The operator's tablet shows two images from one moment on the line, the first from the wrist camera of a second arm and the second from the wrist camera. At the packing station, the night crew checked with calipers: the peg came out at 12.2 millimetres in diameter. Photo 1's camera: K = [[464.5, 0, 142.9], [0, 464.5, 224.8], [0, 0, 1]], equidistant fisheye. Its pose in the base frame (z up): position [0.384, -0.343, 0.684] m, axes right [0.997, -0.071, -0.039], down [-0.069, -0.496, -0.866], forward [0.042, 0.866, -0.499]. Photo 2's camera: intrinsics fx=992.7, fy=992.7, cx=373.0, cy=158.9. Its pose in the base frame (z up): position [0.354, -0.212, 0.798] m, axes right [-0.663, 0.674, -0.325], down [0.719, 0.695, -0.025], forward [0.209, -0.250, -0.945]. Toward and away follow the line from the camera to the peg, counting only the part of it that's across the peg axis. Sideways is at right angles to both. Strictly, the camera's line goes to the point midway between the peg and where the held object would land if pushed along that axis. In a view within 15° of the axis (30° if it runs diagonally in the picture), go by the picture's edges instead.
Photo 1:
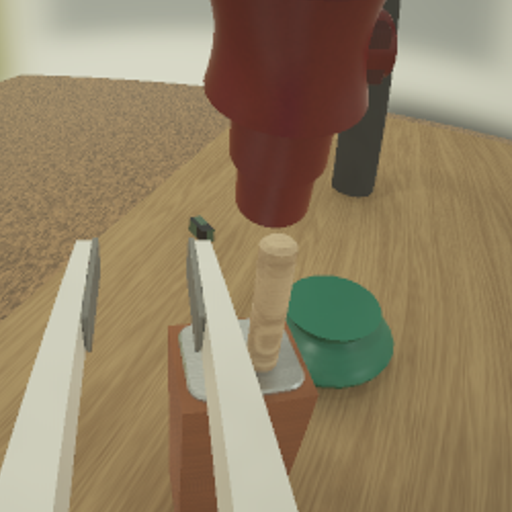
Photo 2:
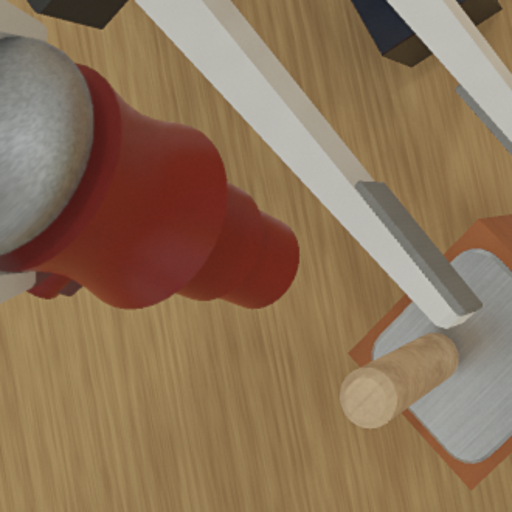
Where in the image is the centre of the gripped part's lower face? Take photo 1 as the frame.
x=272, y=199
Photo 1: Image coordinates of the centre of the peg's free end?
x=279, y=240
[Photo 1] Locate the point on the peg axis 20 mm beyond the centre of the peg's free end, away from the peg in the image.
x=286, y=180
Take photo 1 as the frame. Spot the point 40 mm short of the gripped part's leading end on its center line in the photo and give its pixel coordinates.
x=291, y=35
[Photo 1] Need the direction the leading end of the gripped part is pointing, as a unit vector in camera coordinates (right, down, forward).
[0.11, 0.63, 0.77]
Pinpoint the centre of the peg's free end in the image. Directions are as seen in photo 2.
x=365, y=399
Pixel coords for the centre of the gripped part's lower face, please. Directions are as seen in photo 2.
x=261, y=263
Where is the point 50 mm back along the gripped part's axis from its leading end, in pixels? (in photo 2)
x=52, y=171
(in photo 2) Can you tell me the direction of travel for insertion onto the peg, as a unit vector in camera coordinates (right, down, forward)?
[0.32, 0.03, 0.95]
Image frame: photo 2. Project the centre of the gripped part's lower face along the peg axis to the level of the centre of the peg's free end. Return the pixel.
x=321, y=253
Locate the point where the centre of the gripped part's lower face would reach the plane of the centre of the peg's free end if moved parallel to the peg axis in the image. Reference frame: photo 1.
x=260, y=301
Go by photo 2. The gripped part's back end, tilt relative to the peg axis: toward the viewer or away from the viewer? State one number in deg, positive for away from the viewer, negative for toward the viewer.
+3
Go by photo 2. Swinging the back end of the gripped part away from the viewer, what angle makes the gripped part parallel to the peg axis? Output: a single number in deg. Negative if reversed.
-3
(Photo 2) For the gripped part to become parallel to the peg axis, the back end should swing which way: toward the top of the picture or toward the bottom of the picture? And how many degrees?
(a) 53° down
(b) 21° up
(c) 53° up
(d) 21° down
d
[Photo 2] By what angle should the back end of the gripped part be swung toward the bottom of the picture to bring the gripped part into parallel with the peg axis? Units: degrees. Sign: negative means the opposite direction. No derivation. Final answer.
+21
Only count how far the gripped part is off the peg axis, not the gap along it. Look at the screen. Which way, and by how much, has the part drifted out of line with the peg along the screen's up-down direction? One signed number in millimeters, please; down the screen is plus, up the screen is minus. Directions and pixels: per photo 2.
-30.5 mm
